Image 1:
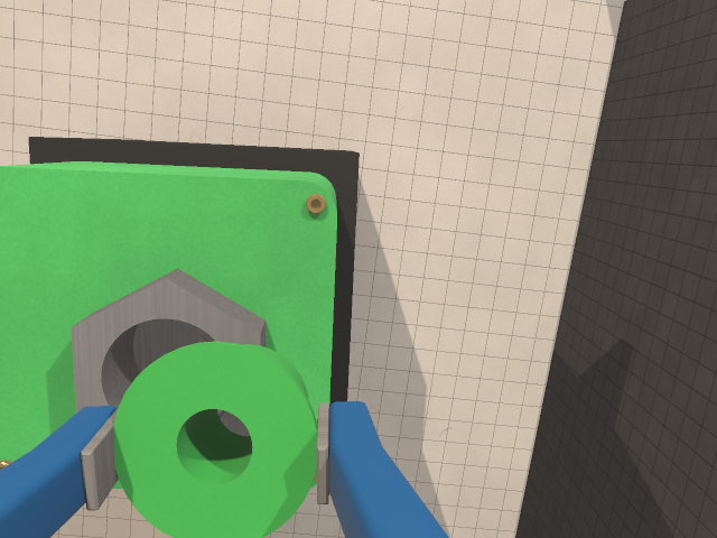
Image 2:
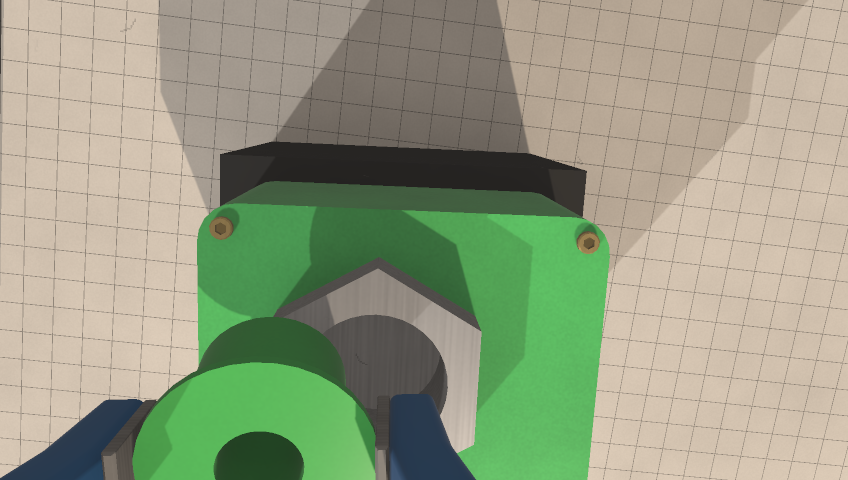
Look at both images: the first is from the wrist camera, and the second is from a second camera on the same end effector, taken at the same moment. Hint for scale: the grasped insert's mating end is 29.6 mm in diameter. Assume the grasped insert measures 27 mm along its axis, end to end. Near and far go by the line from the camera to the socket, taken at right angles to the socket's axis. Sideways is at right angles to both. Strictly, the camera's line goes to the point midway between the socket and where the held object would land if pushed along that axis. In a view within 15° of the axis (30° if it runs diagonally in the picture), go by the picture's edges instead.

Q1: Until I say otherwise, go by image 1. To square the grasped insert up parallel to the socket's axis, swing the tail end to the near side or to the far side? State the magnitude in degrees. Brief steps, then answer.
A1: If it were straight, the grasped insert would be seen about 26° from end-on
It's seen about 21° from end-on
Its tail end leans 26 - 21 = 5° to the near side, so its leading end points to the far side
Answer: 5° to the far side
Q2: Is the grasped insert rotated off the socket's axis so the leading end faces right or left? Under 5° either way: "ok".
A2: Right
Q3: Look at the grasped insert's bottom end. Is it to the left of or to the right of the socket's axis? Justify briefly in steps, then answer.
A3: Leading end at (247, 405), socket at (167, 381)
Gap along the axis ≈ 6.6 mm
Pushed straight in, it lands at (251, 394)
Its miss has a component of 80.6 px right
Scale that way ≈ 4.09 px/mm
Offset = 80.6 / 4.09 = 19.7 mm
Answer: Right
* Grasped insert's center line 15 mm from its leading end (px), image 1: (230, 426)
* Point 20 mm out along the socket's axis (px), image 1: (141, 418)
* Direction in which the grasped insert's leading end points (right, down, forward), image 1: [0.04, -0.06, 1.00]
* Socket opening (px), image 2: (373, 386)
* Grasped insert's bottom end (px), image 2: (272, 382)
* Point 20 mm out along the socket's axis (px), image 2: (370, 428)
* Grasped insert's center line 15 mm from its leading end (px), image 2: (265, 426)
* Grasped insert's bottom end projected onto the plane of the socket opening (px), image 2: (277, 370)
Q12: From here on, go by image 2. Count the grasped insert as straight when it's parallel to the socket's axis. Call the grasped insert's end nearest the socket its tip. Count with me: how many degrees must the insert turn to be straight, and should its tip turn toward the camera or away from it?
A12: 7 degrees, away from the camera.
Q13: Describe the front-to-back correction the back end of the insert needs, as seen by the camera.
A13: Leaning toward the camera
